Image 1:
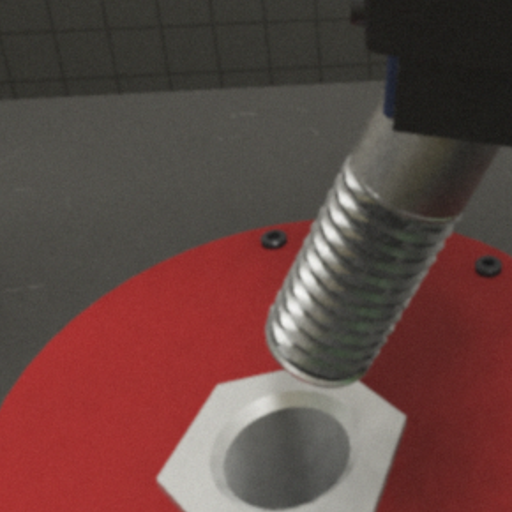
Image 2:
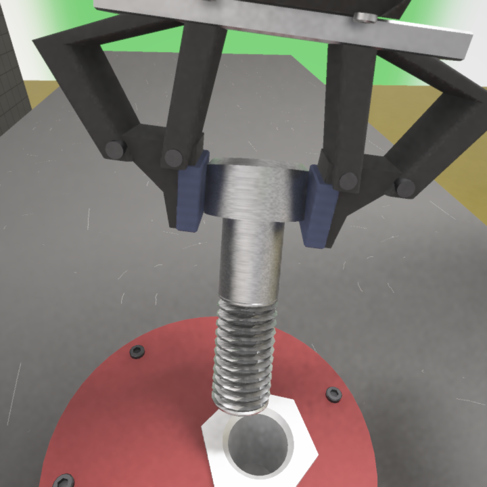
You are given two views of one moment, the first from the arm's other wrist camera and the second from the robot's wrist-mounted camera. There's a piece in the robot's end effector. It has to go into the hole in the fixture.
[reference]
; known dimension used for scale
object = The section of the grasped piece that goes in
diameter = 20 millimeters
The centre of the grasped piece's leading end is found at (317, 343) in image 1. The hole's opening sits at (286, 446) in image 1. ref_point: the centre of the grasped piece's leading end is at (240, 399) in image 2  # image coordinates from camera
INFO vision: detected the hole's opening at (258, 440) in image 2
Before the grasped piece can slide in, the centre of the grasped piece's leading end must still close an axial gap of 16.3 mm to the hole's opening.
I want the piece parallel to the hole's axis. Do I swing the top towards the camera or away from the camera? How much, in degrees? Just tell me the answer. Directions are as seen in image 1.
away, 9°
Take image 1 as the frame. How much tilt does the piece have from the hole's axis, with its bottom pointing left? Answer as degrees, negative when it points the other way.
25
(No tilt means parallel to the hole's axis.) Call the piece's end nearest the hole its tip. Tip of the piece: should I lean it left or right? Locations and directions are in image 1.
Right.
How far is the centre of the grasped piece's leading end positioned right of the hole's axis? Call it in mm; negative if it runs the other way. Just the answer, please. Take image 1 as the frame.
7
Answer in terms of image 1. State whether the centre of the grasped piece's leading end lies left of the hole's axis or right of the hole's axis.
right
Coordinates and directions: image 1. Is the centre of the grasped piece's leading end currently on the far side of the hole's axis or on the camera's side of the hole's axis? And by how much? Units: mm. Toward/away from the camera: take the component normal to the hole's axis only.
far side, 5 mm
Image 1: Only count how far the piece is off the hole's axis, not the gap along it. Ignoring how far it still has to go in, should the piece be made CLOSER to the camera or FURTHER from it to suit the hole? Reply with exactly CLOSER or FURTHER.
CLOSER
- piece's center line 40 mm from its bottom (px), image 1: (416, 163)
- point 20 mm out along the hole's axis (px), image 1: (275, 355)
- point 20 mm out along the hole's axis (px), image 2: (262, 409)
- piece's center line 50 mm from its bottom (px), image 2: (251, 256)
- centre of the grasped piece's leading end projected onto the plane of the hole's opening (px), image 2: (238, 424)
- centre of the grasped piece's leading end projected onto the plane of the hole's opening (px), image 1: (324, 414)
